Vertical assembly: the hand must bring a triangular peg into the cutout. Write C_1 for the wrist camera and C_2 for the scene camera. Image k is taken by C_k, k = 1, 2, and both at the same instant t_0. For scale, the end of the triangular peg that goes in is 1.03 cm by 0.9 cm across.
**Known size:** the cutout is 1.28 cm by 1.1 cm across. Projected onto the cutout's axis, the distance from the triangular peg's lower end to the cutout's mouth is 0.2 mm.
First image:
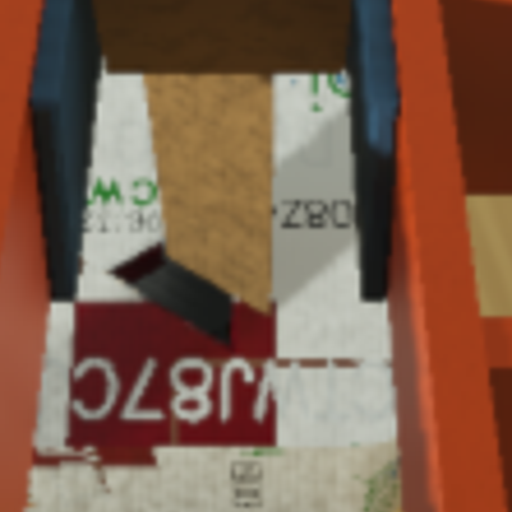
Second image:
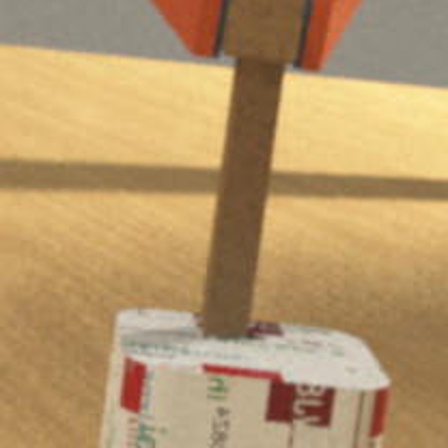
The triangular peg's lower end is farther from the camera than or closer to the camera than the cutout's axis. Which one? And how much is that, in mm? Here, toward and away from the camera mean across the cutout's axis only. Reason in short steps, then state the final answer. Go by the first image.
The first image: tip at (235, 256), cutout at (189, 270)
The second image: tip at (216, 332), cutout at (236, 334)
Let g be the gap along the axis, d the offset away from the first image's camera, and s the offset to the right in the first image
s ≈ 4.1 mm
In the first image it looks 0.6 mm out along the axis: 0.31 g + 0.95 d - 0.04 s = 0.6
In the second image it looks -0.2 mm out along the axis: 0.98 g - 0.21 d - 0.05 s = -0.2
Solving: g = 0.2 mm, d = 0.8 mm
So: farther, 0.8 mm

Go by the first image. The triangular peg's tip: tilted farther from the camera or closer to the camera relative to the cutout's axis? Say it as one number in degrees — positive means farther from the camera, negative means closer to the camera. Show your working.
If it were straight, the triangular peg would be seen about 18° from end-on
It's seen about 18° from end-on
Its tail end leans 18 - 18 = 0°
So: 0
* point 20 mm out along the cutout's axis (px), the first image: (181, 186)
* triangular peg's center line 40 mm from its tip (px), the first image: (229, 62)
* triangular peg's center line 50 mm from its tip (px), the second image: (252, 72)
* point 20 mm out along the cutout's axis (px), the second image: (251, 232)
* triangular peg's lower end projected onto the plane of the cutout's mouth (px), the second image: (216, 333)
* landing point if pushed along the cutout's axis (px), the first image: (235, 257)

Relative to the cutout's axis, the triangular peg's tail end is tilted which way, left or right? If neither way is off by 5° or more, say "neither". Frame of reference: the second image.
neither

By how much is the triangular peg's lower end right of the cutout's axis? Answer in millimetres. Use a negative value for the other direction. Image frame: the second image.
-3.8

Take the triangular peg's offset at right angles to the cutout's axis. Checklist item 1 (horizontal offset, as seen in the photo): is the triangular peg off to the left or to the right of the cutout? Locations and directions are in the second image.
Left
